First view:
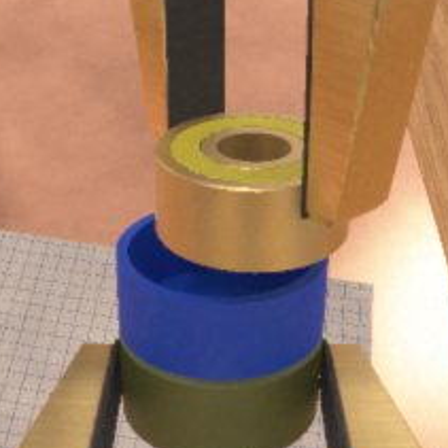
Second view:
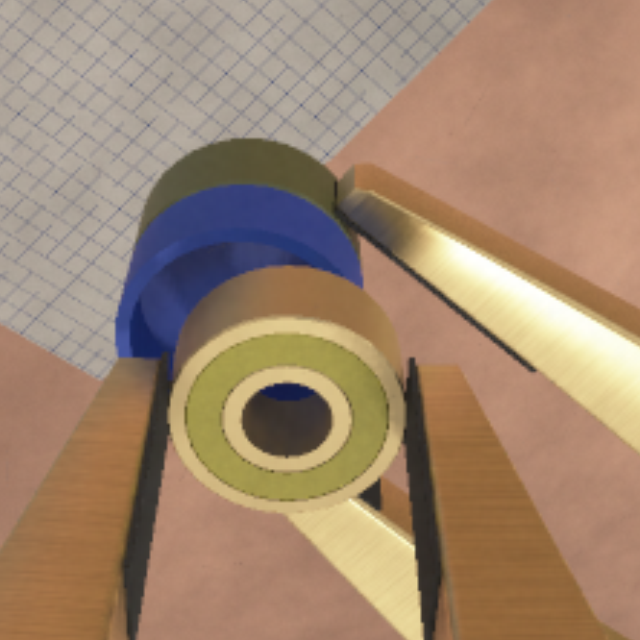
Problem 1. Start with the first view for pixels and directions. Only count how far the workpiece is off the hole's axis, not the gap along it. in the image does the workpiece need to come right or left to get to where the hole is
left
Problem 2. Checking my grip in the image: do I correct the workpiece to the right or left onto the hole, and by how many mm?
Left, 4.8 mm
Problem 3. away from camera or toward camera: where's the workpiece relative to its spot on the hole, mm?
toward camera, 4.7 mm
